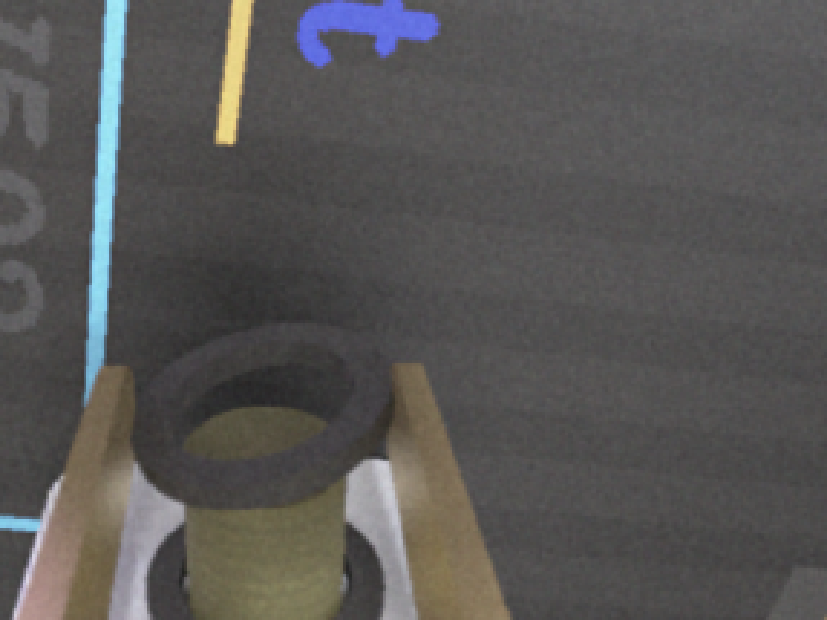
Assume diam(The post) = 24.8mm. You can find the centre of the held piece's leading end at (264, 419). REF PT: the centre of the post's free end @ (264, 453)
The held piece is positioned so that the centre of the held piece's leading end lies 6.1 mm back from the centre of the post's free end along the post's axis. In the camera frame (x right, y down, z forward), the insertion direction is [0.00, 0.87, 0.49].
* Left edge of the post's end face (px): (181, 454)
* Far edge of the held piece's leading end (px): (263, 349)
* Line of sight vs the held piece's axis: 55 deg
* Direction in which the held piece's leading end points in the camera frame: [0.22, 0.84, 0.50]
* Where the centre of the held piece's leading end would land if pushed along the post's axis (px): (265, 453)
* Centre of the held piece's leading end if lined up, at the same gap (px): (264, 420)
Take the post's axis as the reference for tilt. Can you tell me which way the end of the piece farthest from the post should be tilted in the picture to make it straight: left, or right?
Right
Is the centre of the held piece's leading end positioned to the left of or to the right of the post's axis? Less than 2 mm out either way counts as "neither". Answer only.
neither
